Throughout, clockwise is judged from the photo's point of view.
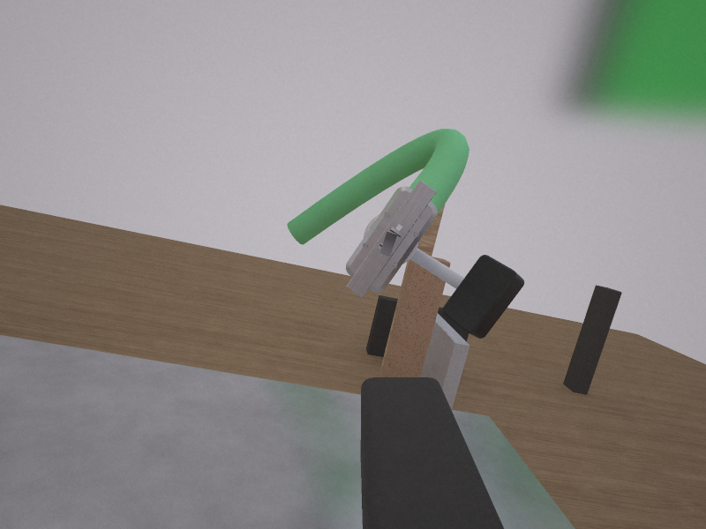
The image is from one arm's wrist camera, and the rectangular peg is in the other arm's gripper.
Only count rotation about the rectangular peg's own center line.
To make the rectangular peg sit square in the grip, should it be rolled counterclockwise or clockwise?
clockwise
